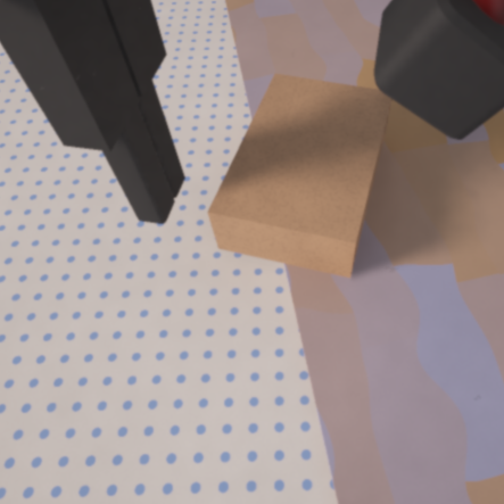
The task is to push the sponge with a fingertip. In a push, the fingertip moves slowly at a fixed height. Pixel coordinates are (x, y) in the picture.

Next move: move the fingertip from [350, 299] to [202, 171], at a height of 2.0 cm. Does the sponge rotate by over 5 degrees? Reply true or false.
true
